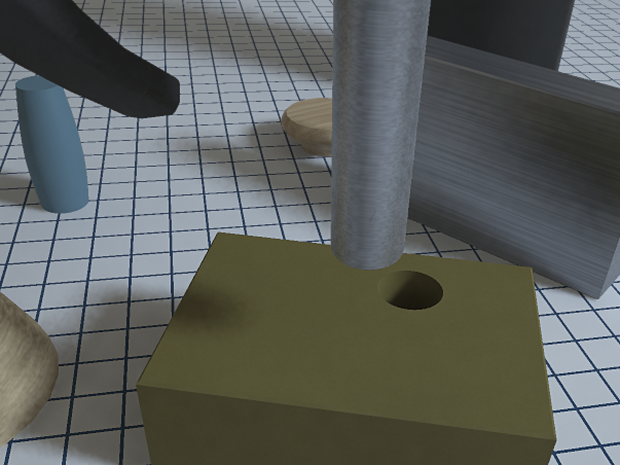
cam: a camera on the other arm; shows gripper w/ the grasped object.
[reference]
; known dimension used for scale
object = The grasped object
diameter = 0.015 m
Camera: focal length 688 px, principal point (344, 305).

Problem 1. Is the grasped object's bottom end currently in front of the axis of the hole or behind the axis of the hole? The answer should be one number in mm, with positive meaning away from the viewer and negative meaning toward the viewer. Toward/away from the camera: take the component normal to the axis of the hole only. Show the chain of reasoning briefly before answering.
Tip at (367, 248), hole at (410, 289)
Gap along the axis ≈ 26.1 mm
Pushed straight in, it lands at (359, 344)
Its miss has a component of 60.2 px toward the viewer
Scale that way ≈ 2.58 px/mm
Offset = 60.2 / 2.58 = 23.3 mm
Answer: -23.3

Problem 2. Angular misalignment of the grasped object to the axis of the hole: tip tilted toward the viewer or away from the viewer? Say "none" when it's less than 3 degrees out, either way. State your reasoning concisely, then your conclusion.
If it were straight, the grasped object would be seen about 57° from end-on
It's seen about 51° from end-on
Its back end leans 57 - 51 = 6° toward the viewer, so its tip points away from the viewer
Answer: Away

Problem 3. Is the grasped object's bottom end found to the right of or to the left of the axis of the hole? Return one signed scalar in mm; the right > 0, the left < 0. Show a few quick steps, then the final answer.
Tip at (367, 248), hole at (410, 289)
Gap along the axis ≈ 26.1 mm
Pushed straight in, it lands at (359, 344)
Its miss has a component of 44.5 px to the left
Scale that way ≈ 4.17 px/mm
Offset = 44.5 / 4.17 = 10.7 mm
Answer: -10.7

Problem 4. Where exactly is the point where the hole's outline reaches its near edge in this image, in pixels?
(408, 309)

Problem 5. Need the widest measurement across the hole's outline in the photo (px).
66 px

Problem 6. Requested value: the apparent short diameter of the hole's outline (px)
39 px

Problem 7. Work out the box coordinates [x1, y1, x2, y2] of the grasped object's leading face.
[334, 228, 399, 270]

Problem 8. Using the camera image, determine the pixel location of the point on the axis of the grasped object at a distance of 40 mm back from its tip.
(378, 59)

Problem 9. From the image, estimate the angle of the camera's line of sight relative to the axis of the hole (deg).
54 degrees

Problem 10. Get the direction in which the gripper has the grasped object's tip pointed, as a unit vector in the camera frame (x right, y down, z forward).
[-0.02, 0.72, 0.70]

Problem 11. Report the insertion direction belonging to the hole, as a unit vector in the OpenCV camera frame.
[-0.05, 0.79, 0.61]

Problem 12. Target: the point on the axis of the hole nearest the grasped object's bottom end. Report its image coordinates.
(422, 198)

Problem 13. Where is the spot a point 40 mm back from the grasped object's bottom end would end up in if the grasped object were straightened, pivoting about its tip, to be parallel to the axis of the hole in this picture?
(383, 49)
